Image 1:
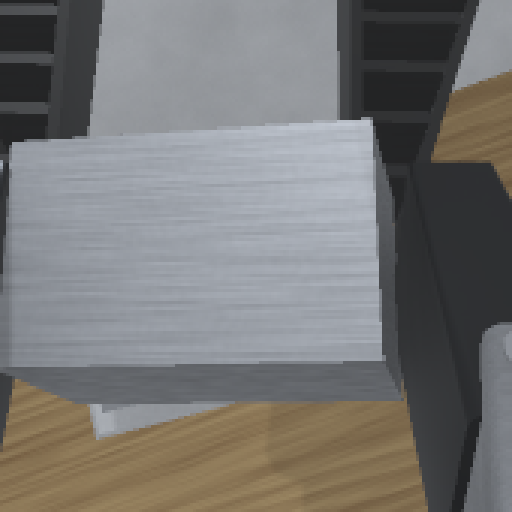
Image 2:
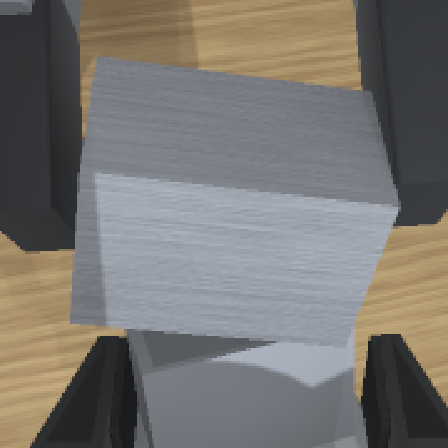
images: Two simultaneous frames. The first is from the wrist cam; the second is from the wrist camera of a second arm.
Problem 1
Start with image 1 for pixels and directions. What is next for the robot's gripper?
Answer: Tilt the held part's tail end 13° to the right and 10° toward the bottom of the picture, pivoting on its leading end. Turn it 14° anticlockwise, as seen from its tail end. Move the held part 2.8 mm to the left and 0.7 mm toward the bottom of the picture. Then push it straight on.
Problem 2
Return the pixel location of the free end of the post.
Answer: (211, 310)
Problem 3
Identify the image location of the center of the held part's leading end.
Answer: (237, 301)
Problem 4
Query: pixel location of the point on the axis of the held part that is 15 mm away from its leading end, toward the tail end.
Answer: (207, 268)
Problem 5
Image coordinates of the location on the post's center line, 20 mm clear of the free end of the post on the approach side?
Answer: (213, 303)
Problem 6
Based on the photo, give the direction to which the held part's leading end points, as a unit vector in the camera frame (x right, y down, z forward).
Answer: [0.22, 0.41, 0.89]
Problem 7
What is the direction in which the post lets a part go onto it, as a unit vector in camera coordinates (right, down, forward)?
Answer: [0.00, 0.26, 0.97]
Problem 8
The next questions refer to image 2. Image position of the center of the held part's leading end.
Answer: (210, 275)
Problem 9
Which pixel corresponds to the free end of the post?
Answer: (234, 313)
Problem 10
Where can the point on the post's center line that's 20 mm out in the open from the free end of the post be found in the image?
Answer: (223, 191)
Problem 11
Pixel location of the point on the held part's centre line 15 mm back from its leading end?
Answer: (227, 191)
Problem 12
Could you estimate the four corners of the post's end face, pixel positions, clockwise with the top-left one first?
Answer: (120, 303), (314, 258), (354, 324), (141, 375)
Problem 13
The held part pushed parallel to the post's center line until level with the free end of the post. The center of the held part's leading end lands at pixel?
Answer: (214, 318)
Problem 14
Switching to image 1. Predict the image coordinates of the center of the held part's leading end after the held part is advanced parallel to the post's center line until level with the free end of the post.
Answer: (235, 303)
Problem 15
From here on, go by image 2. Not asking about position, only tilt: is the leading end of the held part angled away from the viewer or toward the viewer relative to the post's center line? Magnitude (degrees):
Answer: 10° away
